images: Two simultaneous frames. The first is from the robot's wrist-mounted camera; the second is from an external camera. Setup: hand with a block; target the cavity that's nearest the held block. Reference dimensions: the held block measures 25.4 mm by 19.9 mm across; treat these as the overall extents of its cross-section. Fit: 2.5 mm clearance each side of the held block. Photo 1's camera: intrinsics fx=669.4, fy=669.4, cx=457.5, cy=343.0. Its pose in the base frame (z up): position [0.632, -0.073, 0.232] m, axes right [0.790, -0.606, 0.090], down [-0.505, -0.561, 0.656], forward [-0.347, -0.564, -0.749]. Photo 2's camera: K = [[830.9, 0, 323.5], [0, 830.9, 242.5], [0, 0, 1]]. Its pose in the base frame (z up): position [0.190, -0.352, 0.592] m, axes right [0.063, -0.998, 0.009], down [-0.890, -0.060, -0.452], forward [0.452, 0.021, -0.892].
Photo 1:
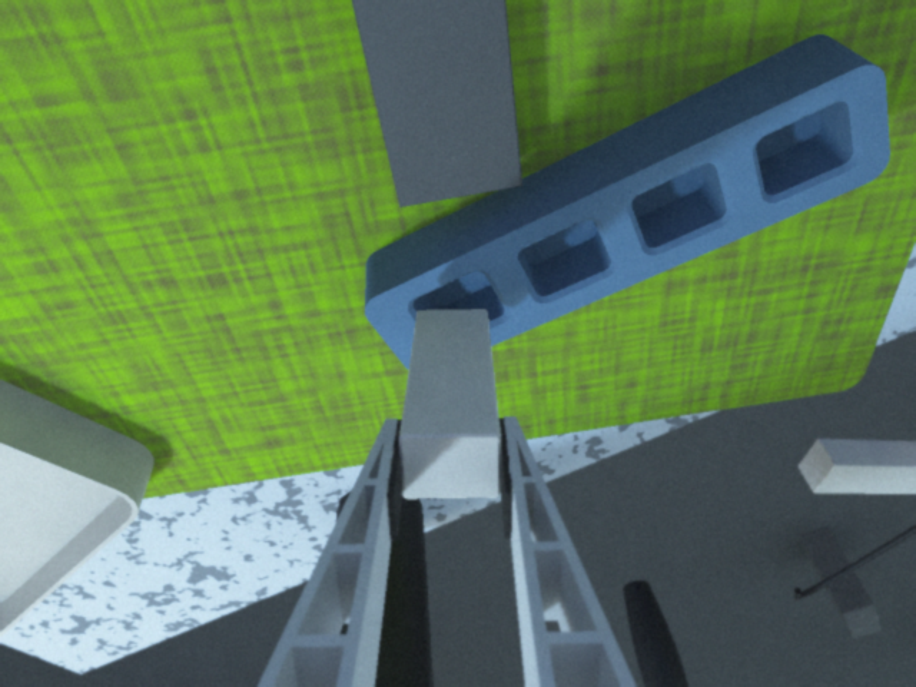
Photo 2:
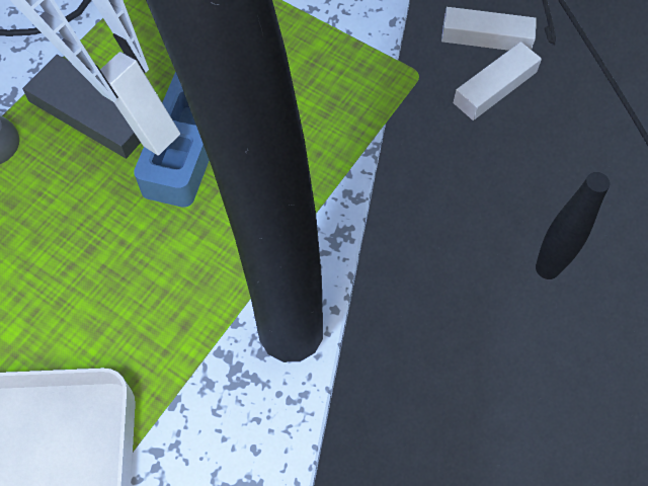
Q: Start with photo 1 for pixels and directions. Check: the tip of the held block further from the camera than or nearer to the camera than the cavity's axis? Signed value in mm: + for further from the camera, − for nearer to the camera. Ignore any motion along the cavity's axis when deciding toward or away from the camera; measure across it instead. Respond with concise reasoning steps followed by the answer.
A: Photo 1: leading end at (452, 334), cavity at (459, 310)
Photo 2: leading end at (162, 140), cavity at (171, 149)
Let g be the gap along the axis, d the offset away from photo 1's camera, and s the offset to the right in photo 1
s ≈ -3.8 mm
In photo 1 it looks 8.1 mm out along the axis: 0.63 g + 0.78 d + 0.01 s = 8.1
In photo 2 it looks 9.1 mm out along the axis: 0.57 g - 0.66 d + 0.5 s = 9.1
Solving: g = 16.2 mm, d = -2.7 mm
So: -2.7
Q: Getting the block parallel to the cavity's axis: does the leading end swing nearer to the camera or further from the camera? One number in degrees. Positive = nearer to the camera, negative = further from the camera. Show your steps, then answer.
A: If it were straight, the block would be seen about 41° from end-on
It's seen about 25° from end-on
Its rear end leans 41 - 25 = 16° nearer to the camera, so its leading end points further from the camera
So: 16
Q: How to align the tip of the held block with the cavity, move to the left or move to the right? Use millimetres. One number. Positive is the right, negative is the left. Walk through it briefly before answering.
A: Leading end at (452, 334), cavity at (459, 310)
Gap along the axis ≈ 16.3 mm
Pushed straight in, it lands at (449, 306)
Its miss has a component of 10.0 px to the left
Scale that way ≈ 2.61 px/mm
Offset = 10.0 / 2.61 = 3.8 mm
So: 3.8
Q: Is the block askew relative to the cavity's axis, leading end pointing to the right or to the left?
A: Right
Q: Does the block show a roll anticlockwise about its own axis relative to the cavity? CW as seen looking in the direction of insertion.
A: No
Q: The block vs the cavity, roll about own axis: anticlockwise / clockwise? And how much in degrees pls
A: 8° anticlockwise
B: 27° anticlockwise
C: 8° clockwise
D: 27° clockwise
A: D
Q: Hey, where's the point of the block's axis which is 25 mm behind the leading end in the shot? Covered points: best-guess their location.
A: (452, 366)
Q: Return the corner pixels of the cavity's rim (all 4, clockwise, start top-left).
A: (409, 304), (481, 271), (508, 316), (439, 347)
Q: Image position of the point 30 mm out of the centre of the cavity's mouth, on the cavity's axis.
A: (467, 363)
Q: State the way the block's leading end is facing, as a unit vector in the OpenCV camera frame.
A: [0.00, -0.43, 0.90]
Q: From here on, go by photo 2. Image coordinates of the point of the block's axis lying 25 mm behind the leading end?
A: (148, 119)
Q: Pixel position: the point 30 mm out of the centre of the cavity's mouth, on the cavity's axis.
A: (165, 128)
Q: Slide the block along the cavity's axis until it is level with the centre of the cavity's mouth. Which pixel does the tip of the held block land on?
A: (165, 151)
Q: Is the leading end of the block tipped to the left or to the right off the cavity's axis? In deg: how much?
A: 12° right
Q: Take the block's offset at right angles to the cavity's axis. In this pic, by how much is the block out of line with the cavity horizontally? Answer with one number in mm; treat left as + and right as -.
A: +4.7 mm
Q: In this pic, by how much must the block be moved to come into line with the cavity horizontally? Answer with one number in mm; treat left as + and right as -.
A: -4.7 mm
